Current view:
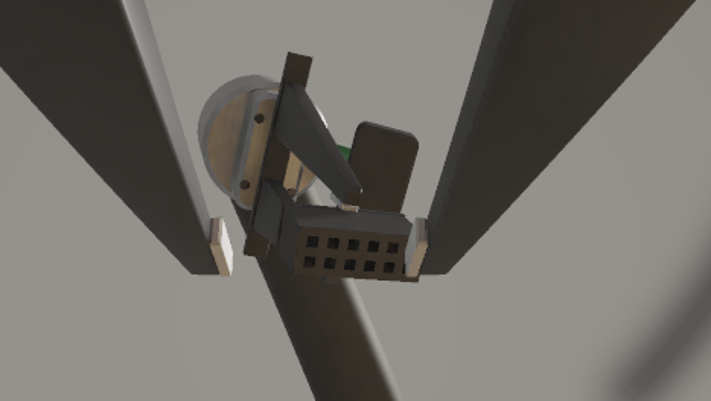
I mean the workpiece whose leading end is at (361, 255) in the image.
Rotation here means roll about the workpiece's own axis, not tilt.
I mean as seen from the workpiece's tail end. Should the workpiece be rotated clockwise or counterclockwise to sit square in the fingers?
counterclockwise
